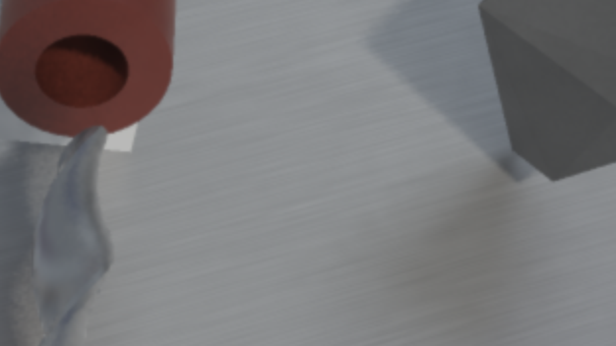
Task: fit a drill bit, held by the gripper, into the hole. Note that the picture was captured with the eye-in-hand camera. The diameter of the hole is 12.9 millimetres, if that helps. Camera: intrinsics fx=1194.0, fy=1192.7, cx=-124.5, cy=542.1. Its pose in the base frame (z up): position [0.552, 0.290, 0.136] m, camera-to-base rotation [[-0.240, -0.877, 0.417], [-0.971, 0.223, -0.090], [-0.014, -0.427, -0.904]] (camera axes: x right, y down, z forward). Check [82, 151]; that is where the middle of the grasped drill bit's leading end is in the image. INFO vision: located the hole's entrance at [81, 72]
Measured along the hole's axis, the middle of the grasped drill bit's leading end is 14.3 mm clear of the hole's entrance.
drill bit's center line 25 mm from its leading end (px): [68, 304]
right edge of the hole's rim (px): [128, 74]
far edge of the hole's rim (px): [78, 107]
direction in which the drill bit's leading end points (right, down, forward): [0.14, -0.90, 0.42]
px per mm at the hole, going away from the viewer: 5.7
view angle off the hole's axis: 43°
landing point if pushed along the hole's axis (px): [89, 73]
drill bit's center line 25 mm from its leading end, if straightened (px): [67, 304]

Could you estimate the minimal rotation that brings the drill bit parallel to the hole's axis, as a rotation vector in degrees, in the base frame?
[0, 0, 0]

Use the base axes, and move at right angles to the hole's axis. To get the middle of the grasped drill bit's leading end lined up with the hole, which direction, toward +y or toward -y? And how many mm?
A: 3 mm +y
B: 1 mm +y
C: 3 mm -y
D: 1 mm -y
B

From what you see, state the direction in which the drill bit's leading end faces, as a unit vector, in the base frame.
[0.93, -0.37, 0.00]

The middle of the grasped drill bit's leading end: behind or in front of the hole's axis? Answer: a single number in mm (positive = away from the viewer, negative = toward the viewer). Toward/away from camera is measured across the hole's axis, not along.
0
